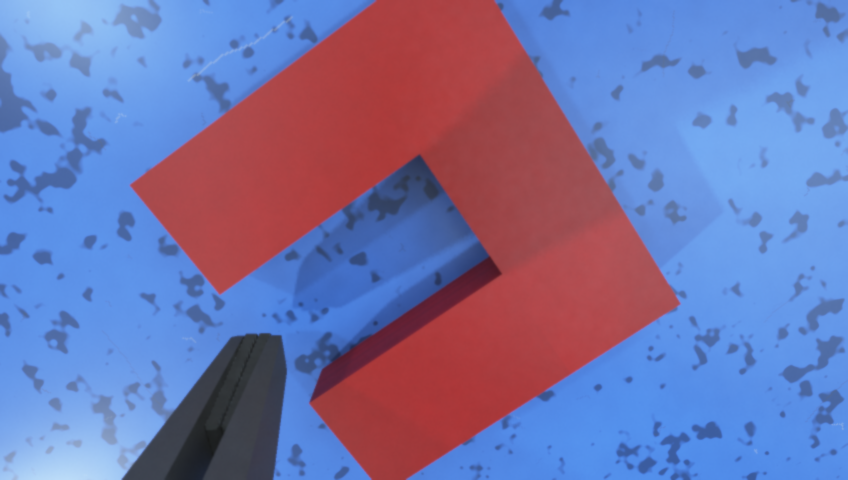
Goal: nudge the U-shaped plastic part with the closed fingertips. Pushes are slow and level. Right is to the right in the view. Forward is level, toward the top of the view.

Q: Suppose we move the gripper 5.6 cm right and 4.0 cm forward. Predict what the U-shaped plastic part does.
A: It slides along with almost no turn.
